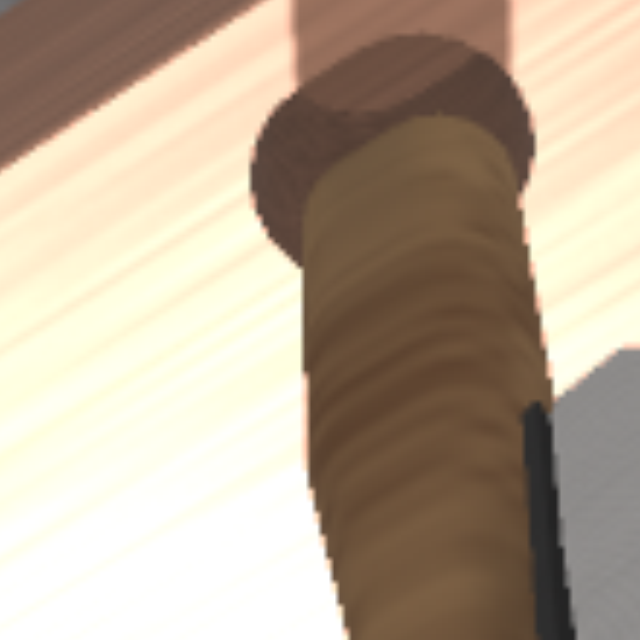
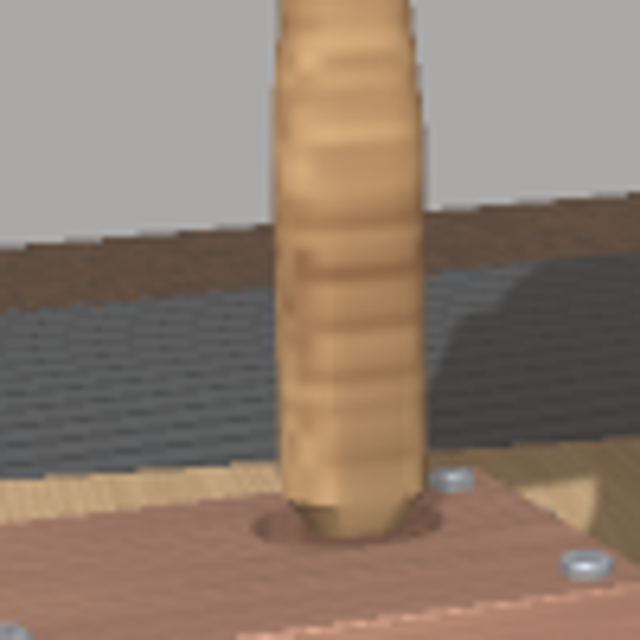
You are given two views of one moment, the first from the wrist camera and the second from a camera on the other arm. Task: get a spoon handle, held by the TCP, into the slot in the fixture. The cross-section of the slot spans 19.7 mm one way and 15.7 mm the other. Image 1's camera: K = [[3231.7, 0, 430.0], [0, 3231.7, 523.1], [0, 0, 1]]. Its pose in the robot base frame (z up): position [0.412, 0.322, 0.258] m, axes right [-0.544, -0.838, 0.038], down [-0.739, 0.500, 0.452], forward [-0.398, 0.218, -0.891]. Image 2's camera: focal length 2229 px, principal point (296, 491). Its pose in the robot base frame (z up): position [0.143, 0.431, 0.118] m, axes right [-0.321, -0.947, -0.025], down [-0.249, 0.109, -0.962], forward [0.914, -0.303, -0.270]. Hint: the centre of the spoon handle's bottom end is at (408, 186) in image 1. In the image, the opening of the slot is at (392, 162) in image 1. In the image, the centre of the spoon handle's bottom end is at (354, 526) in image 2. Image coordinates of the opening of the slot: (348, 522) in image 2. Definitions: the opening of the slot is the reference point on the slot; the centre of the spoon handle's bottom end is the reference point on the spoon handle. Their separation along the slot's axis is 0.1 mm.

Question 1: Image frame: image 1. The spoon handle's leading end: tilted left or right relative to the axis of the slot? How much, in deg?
0 degrees

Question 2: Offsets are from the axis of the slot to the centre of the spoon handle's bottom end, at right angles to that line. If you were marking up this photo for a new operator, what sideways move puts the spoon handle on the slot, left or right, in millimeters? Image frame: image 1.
Left, 1 mm

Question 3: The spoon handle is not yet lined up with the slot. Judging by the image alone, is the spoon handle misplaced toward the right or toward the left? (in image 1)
Toward the right
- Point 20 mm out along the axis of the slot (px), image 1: (401, 278)
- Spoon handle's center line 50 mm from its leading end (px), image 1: (438, 525)
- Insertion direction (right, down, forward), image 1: [-0.04, -0.45, 0.89]
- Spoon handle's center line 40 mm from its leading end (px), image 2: (347, 121)
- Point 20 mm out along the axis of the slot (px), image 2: (344, 326)
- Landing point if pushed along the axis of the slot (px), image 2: (354, 528)
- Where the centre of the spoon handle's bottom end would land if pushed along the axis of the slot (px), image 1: (408, 186)

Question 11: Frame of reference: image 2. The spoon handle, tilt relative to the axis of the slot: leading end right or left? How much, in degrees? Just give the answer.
0 degrees
